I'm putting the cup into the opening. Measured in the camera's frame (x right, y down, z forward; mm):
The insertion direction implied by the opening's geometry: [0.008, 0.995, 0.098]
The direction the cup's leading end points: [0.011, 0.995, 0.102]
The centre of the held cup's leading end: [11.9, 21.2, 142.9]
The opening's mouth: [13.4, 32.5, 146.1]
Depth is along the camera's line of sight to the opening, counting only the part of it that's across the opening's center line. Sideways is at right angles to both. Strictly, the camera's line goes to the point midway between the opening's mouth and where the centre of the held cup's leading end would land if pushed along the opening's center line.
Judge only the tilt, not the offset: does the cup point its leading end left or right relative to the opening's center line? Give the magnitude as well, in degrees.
0 degrees
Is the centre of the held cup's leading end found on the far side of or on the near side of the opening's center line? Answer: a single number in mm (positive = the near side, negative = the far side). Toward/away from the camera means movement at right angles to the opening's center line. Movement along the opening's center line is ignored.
2.2
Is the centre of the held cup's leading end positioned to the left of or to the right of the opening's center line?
Left
